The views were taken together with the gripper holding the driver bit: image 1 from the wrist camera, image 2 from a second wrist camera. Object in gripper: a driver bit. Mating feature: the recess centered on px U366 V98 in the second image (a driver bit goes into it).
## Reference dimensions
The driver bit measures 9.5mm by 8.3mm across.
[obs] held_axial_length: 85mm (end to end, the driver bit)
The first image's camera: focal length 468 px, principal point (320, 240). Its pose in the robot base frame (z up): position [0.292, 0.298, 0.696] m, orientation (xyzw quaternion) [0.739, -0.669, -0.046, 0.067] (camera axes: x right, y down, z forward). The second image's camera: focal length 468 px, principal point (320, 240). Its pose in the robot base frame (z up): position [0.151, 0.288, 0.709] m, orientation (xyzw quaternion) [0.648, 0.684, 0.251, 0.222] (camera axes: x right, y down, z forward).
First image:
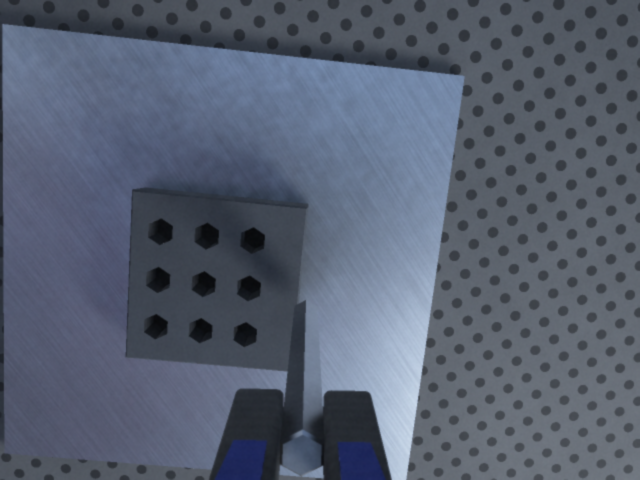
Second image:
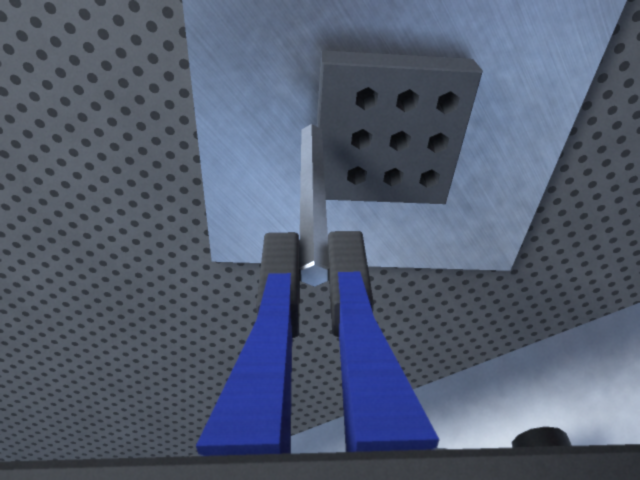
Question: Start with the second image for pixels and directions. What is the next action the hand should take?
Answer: Twist the driver bit 4.0° clockwise, as seen from its back end. Shift the driver bit 24.2 mm right and 8.6 mm to the near side. Then push it straight in.
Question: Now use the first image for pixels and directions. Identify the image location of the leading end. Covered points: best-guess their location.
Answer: (305, 311)
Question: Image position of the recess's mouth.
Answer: (245, 334)
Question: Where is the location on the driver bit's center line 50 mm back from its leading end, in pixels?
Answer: (304, 372)
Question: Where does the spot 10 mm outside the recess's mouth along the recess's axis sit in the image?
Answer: (241, 344)
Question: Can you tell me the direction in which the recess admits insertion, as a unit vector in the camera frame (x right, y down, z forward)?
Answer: [-0.02, -0.16, 0.99]
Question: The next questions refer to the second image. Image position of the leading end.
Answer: (311, 134)
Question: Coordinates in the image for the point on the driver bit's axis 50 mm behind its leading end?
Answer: (313, 203)
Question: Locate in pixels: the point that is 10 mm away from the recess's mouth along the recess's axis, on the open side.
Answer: (369, 109)
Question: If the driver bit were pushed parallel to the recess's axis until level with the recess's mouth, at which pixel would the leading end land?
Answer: (311, 126)
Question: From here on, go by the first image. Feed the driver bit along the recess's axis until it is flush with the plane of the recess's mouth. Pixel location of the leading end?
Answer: (305, 306)
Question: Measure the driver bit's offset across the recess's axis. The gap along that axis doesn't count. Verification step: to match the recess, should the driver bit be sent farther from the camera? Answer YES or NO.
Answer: YES
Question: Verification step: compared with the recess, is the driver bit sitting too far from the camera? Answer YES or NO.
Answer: NO
